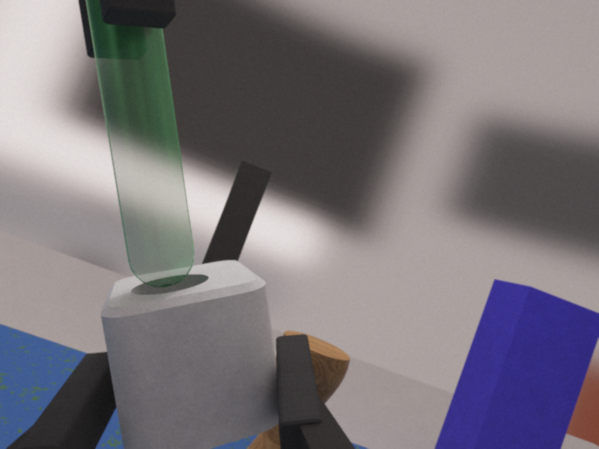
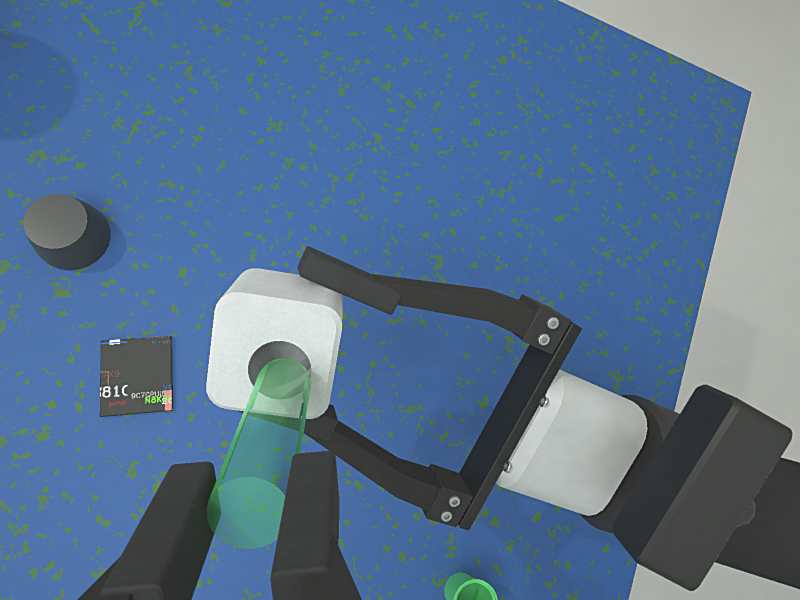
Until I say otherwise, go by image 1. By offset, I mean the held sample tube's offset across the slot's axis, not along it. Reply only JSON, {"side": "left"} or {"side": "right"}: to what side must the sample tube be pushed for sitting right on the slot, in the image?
{"side": "right"}

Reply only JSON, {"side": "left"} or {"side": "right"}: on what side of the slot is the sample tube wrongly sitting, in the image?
{"side": "left"}

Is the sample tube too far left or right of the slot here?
left

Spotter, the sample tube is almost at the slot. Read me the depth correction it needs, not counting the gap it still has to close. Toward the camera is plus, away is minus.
-2.5 mm

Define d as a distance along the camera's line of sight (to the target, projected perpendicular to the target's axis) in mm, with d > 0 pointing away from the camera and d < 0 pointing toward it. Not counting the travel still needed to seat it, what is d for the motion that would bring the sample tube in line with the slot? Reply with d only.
2.5
